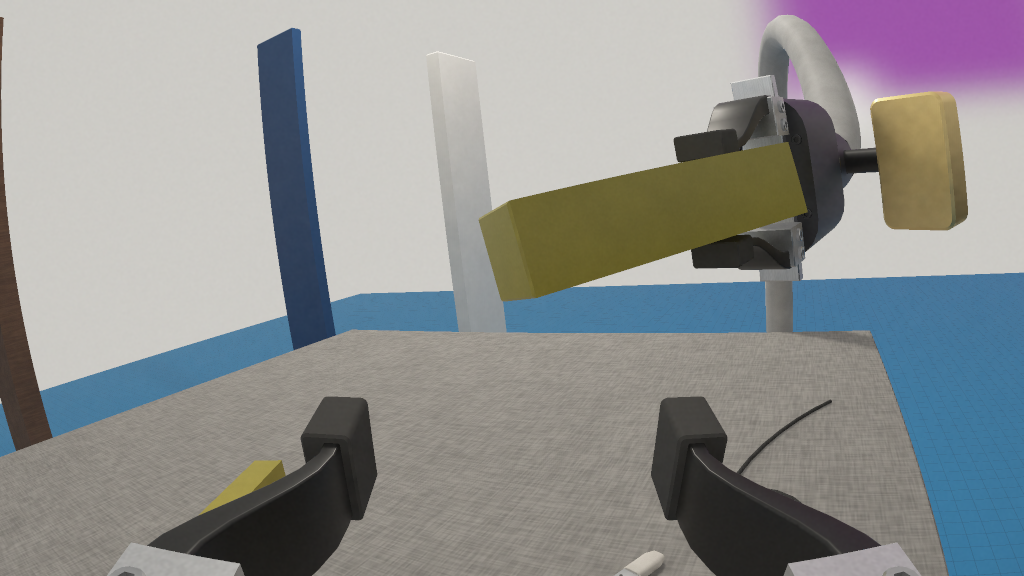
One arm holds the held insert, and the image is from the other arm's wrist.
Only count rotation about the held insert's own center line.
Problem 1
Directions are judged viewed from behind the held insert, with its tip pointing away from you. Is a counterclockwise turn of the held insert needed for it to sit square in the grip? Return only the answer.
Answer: Yes

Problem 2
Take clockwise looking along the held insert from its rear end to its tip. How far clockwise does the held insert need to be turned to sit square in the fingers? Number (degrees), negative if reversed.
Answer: -9

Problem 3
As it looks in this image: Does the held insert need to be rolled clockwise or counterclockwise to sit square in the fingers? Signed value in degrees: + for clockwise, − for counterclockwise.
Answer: 9
